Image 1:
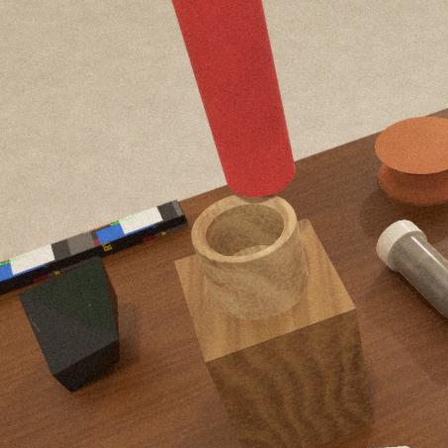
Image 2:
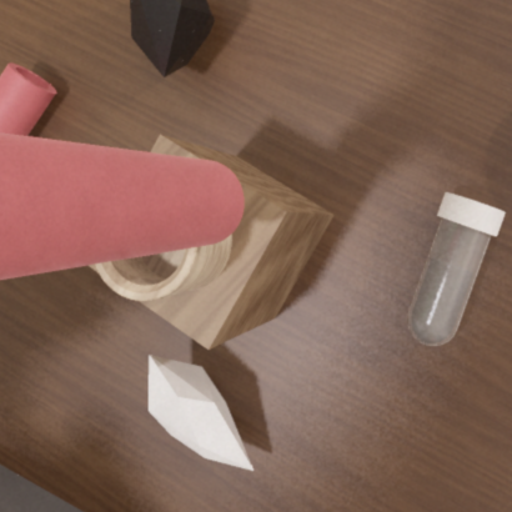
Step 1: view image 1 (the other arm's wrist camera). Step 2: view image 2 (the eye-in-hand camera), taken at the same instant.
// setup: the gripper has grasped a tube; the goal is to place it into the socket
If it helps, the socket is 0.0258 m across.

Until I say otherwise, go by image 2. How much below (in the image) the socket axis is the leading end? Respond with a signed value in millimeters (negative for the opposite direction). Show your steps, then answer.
Leading end at [204, 202], socket at [142, 242]
Gap along the axis ≈ 2.7 mm
Pushed straight in, it lands at [208, 202]
Its miss has a component of 39.6 px up in the image
Scale that way ≈ 3.45 px/mm
Offset = 39.6 / 3.45 = 11.5 mm
Answer: -11.5
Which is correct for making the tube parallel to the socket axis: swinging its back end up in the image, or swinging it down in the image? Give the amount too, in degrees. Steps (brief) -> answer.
Leading end at [204, 202]
50 mm back along its center line: [100, 204]
If it were straight, that would be at [106, 194]
The difference has a component of 9.7 px down in the image
At about 4.81 px/mm, that's 9.7 / 4.81 = 2.0 mm
Its back end leans asin(2.0 / 50) = 2° that way, so its leading end points up in the image
Answer: 2° up
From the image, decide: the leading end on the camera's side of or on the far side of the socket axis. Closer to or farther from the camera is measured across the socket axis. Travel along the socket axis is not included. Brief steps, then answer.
Image 2: leading end at [204, 202], socket at [142, 242]
Image 1: leading end at [260, 173], socket at [243, 224]
Let g be the gap along the axis, d the offset away from image 2's camera, and s the offset downward in image 2
s ≈ -11.5 mm
In image 2 it looks -17.3 mm out along the axis: 0.48 g + 0.87 d + 0.05 s = -17.3
In image 1 it looks 15.4 mm out along the axis: 0.78 g - 0.36 d - 0.52 s = 15.4
Solving: g = 2.6 mm, d = -20.6 mm
Answer: camera's side
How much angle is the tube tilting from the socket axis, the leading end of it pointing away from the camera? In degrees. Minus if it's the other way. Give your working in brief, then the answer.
If it were straight, the tube would be seen about 24° from end-on
It's seen about 25° from end-on
Its back end leans 25 - 24 = 1° away from the camera, so its leading end points towards the camera
Answer: -1
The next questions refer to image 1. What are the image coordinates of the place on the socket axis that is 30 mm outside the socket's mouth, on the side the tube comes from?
[221, 148]
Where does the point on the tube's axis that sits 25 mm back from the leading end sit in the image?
[245, 112]
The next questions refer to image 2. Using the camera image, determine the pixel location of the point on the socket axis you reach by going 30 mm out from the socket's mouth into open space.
[81, 245]
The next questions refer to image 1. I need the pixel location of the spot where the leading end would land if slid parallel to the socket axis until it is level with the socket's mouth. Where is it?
[262, 179]
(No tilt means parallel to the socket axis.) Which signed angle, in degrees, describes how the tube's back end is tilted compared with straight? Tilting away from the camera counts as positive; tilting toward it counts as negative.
-3°
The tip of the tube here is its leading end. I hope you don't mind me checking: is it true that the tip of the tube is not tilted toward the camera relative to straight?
Yes
